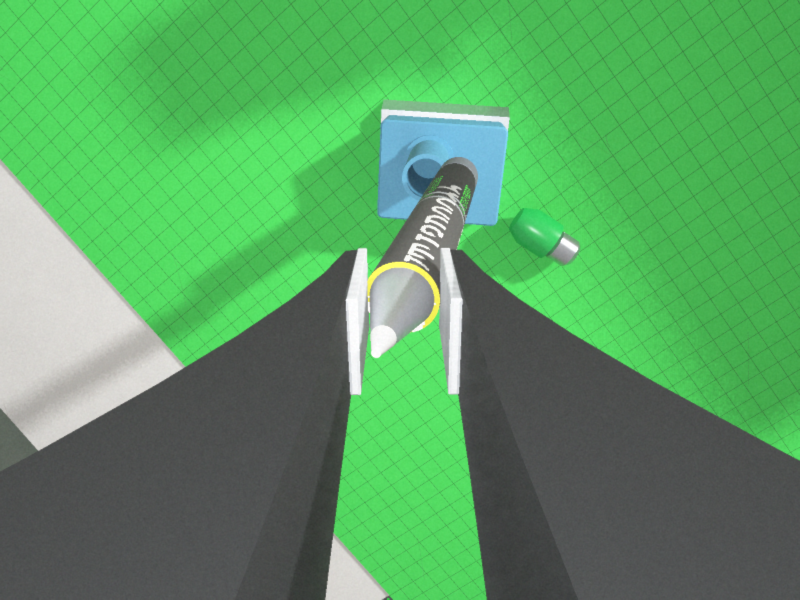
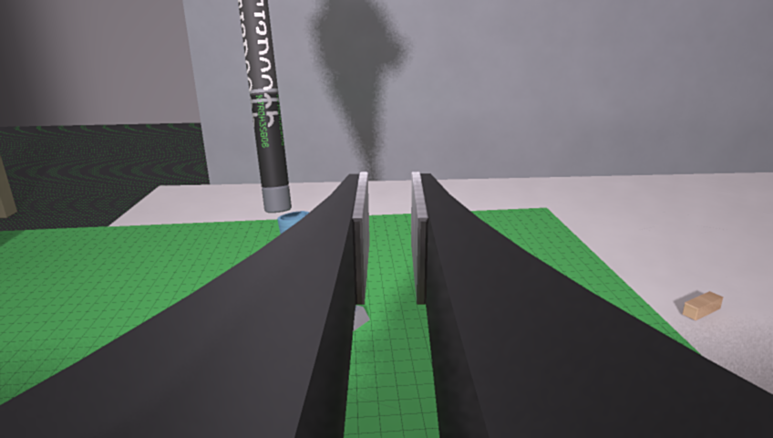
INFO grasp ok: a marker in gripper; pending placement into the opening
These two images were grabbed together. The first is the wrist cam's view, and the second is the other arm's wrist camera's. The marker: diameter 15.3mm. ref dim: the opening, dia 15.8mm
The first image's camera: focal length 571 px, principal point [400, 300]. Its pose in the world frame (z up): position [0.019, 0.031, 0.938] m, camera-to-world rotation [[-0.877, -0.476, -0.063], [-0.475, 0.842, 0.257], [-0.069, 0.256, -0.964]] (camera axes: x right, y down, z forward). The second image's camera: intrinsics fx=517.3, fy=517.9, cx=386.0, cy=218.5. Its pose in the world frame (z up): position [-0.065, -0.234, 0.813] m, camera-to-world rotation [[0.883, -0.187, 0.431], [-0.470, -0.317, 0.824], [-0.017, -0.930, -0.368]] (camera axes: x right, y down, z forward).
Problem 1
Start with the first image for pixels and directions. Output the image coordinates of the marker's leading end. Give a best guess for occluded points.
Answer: [458, 176]
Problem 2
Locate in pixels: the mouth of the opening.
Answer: [425, 178]
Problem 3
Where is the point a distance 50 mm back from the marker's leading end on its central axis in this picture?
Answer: [443, 208]
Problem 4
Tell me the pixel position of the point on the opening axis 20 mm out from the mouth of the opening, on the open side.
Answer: [423, 188]
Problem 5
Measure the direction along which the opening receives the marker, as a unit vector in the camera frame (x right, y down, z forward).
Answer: [0.08, -0.39, 0.92]
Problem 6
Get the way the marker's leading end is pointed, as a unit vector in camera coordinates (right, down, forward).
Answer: [0.19, -0.40, 0.90]
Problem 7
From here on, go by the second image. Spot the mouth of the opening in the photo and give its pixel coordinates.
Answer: [293, 215]
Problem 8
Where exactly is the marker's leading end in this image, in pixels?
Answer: [278, 210]
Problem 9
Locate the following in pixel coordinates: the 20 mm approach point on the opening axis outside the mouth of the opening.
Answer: [287, 182]
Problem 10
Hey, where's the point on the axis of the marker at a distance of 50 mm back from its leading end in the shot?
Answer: [267, 120]
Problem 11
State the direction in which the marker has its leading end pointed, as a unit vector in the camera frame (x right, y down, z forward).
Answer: [0.08, 0.98, 0.19]
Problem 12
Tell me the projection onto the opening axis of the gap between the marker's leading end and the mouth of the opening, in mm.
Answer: 7.2 mm
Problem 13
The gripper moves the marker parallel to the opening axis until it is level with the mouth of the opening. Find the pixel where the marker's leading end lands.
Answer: [280, 222]
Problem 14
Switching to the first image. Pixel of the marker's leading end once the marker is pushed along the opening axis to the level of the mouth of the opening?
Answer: [458, 172]
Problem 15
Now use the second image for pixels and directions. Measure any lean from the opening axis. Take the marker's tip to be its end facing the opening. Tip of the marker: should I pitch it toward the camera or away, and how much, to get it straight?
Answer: Away, 5°
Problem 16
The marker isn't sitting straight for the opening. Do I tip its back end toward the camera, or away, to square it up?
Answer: Toward
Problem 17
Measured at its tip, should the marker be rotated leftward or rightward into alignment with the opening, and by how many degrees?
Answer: Rightward, 4°
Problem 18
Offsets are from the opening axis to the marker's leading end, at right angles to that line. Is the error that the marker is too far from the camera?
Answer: No
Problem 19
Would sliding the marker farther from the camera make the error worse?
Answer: No
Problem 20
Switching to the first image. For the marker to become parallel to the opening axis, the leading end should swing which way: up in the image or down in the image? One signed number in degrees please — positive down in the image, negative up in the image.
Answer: 1
